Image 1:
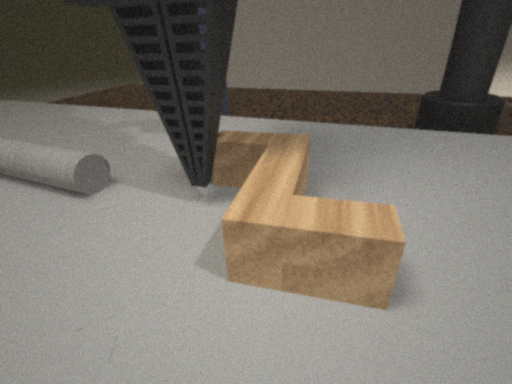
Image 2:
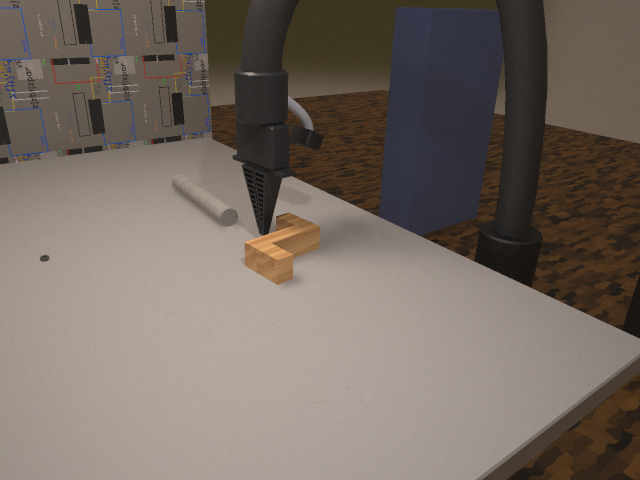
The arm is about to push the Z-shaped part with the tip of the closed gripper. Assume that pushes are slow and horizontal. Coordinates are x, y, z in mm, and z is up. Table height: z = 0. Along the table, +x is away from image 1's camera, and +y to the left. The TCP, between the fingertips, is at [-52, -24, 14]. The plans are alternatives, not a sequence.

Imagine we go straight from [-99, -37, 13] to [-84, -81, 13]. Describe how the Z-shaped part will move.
It slides, and turns counterclockwise by about 25° (seen from above).

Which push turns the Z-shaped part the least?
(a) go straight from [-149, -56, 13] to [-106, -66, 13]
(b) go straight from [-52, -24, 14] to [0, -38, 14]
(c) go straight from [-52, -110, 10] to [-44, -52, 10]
(a)

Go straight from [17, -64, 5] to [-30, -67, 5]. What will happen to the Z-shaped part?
It slides along with almost no turn.

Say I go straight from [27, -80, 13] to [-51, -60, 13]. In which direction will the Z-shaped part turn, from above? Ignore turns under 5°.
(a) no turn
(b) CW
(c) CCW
c

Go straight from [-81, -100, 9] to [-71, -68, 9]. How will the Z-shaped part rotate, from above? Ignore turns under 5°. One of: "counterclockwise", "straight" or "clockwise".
straight

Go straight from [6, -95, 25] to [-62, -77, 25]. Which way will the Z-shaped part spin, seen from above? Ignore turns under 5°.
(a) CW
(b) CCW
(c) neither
c

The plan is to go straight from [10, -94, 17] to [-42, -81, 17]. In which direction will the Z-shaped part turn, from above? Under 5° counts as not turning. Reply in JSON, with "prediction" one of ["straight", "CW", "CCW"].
{"prediction": "straight"}

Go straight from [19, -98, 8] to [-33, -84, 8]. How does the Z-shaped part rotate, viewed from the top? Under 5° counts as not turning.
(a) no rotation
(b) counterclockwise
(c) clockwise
a

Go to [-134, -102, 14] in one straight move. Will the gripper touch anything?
Yes
